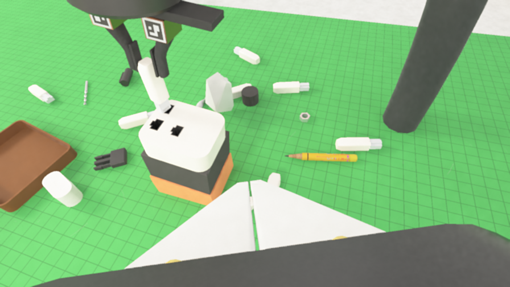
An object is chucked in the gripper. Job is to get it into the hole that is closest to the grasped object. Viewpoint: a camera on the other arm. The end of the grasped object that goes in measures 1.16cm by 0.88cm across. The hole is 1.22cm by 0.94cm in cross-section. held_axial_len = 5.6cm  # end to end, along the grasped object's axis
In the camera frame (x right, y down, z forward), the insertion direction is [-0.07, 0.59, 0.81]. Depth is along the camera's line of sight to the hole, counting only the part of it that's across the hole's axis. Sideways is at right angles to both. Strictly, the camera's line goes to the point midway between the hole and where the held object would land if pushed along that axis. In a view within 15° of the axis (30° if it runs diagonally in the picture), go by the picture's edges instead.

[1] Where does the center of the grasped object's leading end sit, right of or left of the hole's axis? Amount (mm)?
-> left, 4 mm

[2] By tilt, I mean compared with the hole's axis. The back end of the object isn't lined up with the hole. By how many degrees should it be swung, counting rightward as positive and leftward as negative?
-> +3°

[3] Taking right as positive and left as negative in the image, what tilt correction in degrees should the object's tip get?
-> -3°

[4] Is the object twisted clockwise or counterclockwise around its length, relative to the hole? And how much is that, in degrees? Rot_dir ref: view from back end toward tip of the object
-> Can't tell exactly from this view: somewhere between 28° clockwise and 1° counterclockwise. A closer look or another angle would help.

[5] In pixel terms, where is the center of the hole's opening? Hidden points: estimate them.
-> (168, 108)

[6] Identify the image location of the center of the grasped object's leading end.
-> (164, 109)

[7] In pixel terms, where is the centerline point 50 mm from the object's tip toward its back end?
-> (148, 67)

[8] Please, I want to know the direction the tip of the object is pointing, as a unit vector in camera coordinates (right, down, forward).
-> [0.00, 0.60, 0.80]

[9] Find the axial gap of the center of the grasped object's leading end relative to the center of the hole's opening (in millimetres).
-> 1 mm

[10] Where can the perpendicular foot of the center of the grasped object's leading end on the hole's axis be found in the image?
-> (168, 107)
